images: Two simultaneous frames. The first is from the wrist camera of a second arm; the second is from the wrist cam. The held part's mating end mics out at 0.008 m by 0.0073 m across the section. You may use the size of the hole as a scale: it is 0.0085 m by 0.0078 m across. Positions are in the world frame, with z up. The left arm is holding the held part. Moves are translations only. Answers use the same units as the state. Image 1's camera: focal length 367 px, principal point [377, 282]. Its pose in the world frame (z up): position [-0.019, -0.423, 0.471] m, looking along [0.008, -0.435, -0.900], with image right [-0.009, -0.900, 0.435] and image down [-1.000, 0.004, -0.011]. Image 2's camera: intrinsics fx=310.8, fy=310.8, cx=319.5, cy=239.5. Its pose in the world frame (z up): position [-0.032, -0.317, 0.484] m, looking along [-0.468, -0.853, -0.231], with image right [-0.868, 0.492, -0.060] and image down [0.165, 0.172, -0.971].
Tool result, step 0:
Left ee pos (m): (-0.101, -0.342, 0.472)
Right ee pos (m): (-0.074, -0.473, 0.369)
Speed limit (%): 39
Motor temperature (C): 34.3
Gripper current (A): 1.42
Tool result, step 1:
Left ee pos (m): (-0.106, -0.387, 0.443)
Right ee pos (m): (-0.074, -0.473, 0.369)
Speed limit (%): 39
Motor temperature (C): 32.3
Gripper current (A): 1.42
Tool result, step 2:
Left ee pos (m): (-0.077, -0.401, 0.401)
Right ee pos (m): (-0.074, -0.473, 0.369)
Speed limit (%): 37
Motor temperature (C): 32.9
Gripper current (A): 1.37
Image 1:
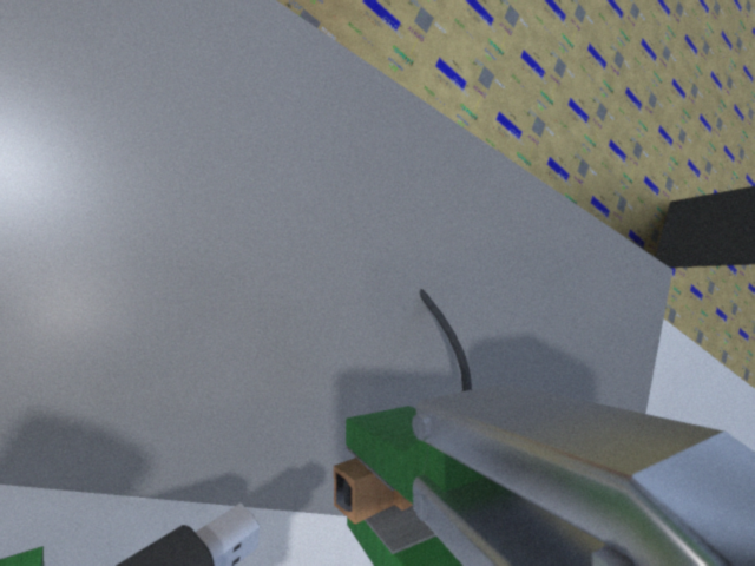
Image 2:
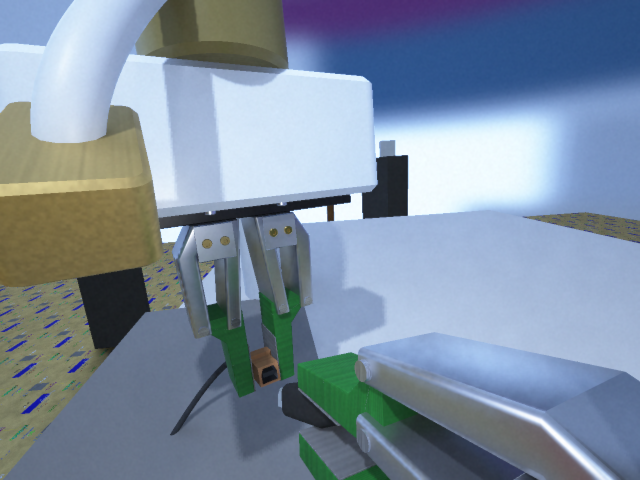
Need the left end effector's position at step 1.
(-0.106, -0.387, 0.443)
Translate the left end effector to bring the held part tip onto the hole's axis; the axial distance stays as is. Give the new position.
(-0.078, -0.401, 0.402)
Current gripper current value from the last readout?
1.37 A
